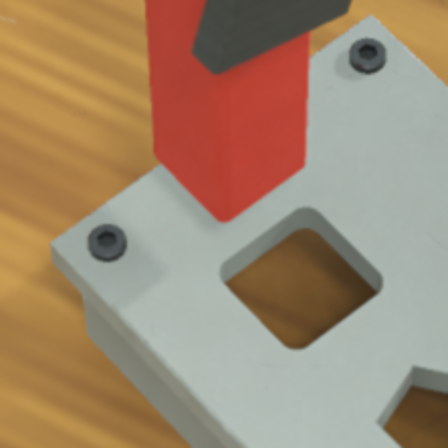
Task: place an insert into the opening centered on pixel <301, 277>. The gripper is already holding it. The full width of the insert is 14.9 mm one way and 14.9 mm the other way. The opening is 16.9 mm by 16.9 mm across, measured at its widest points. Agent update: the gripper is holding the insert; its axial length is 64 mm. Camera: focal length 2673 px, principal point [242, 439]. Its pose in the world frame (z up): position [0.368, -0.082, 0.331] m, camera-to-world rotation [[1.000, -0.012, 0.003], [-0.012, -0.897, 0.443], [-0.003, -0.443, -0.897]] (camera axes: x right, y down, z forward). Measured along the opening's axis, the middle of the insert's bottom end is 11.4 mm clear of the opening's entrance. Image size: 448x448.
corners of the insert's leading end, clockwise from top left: [149, 152], [236, 90], [310, 164], [222, 228]
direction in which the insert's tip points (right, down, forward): [0.00, 0.44, 0.90]
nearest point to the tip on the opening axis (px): [302, 233]
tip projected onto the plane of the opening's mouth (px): [230, 203]

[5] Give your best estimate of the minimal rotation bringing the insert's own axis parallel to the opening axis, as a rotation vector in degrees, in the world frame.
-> [0, 0, 0]

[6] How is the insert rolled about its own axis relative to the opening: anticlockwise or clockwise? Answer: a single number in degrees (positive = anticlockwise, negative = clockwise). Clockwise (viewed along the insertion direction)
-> 0

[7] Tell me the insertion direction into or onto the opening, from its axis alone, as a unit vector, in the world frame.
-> [0.00, 0.00, -1.00]

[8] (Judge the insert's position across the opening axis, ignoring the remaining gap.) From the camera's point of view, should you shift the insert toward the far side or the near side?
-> The near side

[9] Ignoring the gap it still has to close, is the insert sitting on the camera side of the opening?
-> No

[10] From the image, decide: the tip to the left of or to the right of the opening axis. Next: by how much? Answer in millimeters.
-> left, 10 mm

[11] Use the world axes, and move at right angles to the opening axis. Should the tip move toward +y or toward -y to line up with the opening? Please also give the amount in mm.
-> -y, 12 mm

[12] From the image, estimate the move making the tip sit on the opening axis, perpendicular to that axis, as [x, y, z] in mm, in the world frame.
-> [9.2, -11.5, 0.0]

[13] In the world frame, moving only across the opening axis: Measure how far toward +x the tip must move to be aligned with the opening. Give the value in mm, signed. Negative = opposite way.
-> +9

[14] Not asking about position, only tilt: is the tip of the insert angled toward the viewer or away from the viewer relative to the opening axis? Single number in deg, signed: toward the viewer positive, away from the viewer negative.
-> 0
